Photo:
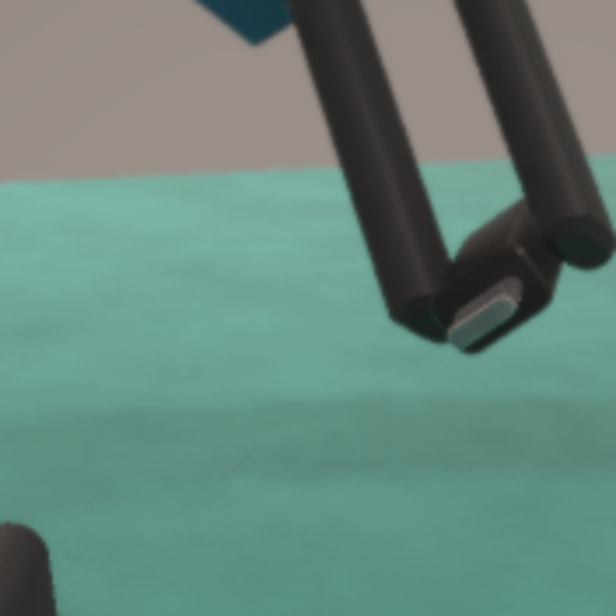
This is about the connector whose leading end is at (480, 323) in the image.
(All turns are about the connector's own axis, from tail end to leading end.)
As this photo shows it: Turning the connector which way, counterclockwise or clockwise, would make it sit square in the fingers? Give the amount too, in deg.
8° clockwise
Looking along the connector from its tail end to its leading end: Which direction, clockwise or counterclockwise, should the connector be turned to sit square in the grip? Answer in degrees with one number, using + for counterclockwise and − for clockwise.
+8
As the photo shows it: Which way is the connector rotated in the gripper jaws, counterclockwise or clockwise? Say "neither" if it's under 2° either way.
counterclockwise
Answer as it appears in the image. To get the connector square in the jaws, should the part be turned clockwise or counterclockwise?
clockwise
